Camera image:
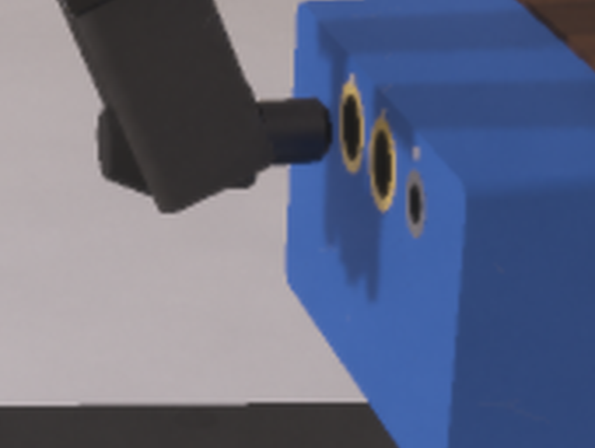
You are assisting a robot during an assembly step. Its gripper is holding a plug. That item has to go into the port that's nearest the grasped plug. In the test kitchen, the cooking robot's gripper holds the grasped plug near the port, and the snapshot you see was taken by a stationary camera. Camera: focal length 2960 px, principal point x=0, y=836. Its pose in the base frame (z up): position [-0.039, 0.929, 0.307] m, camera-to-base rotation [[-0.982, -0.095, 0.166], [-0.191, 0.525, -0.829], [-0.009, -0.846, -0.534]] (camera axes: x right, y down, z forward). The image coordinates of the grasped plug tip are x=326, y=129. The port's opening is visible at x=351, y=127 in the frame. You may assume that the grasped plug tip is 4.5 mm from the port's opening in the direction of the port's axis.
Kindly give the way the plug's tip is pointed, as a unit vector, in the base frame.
[-0.93, -0.36, 0.00]
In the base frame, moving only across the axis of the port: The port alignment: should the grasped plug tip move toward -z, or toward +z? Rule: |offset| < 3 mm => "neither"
neither
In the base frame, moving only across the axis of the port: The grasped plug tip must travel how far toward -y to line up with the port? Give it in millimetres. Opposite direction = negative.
0
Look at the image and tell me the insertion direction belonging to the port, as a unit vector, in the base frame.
[-0.93, -0.36, 0.00]
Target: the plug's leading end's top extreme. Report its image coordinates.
x=325, y=106
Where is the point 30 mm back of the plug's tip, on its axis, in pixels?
x=156, y=141
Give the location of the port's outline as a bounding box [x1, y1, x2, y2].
[342, 93, 360, 160]
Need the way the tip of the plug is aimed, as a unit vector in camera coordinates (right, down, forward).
[0.98, -0.10, 0.14]
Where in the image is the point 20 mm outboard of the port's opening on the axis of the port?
x=239, y=134
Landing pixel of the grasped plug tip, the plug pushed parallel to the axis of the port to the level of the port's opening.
x=351, y=127
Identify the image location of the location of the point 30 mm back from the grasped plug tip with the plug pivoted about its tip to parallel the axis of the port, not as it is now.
x=156, y=140
